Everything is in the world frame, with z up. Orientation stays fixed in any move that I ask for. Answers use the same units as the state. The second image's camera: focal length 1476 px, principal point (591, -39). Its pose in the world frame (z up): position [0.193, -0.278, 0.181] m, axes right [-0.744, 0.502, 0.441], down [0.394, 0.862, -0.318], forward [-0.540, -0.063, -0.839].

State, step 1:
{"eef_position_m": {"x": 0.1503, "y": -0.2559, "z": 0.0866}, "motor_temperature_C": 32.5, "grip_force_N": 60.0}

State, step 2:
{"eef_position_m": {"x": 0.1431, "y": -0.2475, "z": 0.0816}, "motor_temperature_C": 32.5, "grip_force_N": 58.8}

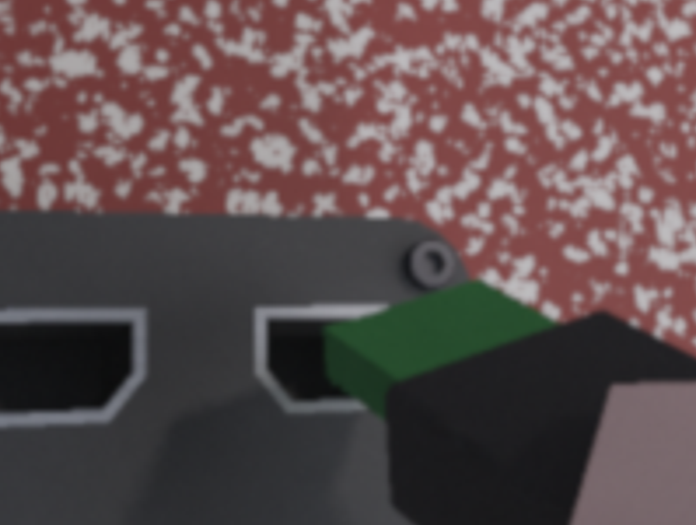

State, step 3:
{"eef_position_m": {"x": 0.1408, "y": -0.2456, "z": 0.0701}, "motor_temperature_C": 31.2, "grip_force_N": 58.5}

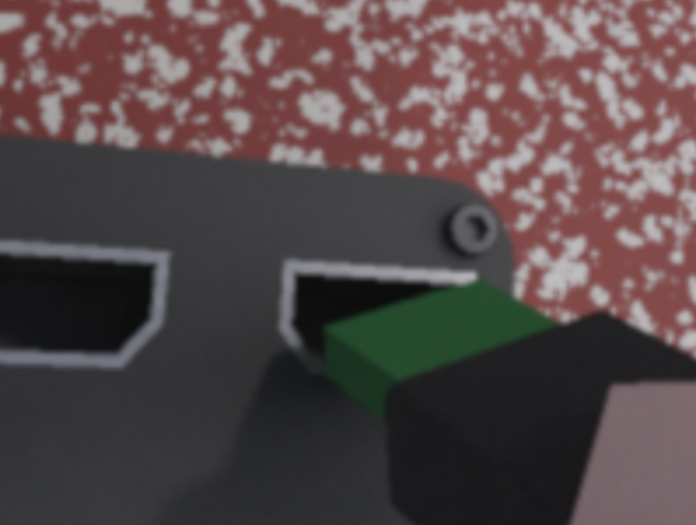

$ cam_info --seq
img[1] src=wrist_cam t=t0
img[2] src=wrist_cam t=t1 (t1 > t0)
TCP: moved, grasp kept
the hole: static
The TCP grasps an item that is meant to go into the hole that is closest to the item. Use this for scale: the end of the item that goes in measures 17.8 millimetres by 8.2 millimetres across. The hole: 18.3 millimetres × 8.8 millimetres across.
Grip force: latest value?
58.5 N

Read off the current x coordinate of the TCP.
0.1408

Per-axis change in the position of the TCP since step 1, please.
{"x": -0.0095, "y": 0.0103, "z": -0.0165}
